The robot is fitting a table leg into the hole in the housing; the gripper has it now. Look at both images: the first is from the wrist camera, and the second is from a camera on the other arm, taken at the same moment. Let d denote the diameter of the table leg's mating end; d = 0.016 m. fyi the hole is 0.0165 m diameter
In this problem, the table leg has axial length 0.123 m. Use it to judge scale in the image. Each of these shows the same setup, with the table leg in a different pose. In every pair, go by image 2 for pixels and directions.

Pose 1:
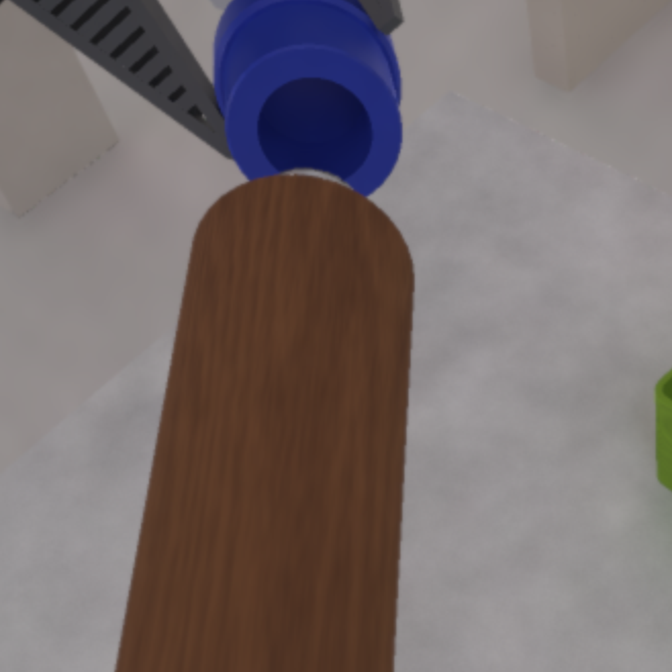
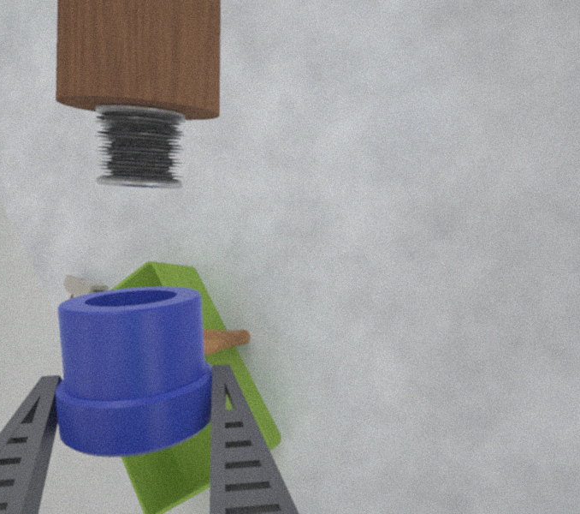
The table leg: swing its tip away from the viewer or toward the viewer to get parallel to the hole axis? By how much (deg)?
5 degrees toward
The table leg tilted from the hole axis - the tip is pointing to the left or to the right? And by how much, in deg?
4 degrees left
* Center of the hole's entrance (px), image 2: (132, 297)
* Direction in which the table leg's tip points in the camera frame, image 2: [-0.06, 0.99, 0.16]

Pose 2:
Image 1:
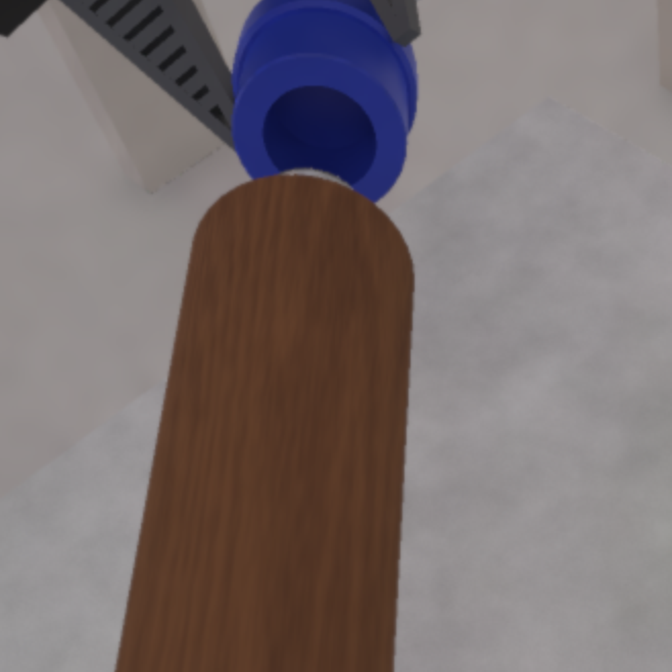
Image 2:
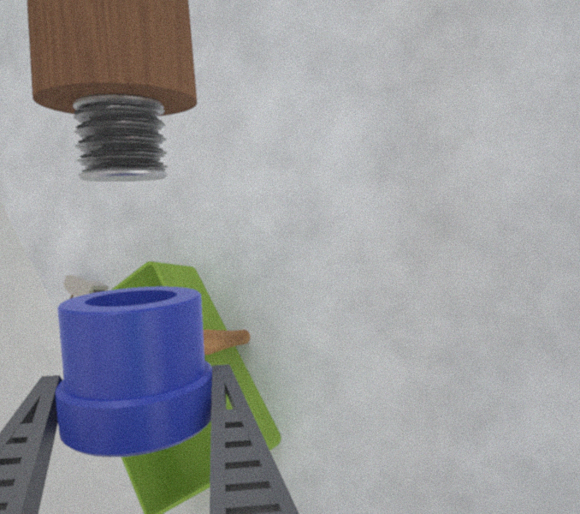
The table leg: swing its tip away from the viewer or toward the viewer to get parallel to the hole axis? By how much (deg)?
0 degrees
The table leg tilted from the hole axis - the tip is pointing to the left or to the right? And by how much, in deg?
0 degrees
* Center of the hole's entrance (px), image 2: (132, 297)
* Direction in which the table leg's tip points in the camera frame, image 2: [0.04, 0.99, 0.10]

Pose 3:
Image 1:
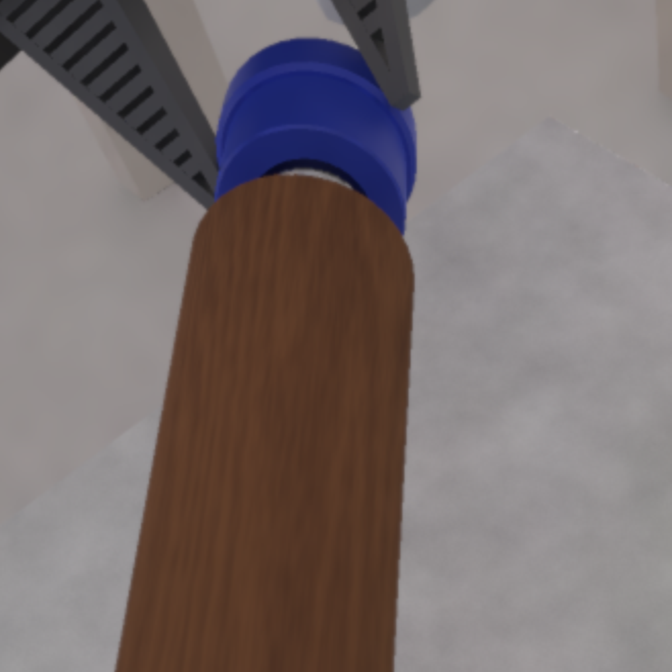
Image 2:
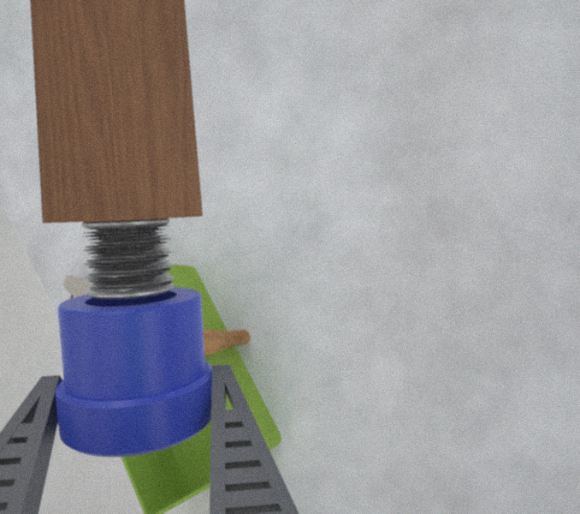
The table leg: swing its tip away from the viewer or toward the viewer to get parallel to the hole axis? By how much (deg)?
0 degrees
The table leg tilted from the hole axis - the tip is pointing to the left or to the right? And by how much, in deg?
0 degrees
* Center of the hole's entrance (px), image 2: (132, 297)
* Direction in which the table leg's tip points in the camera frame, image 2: [0.04, 0.99, 0.10]
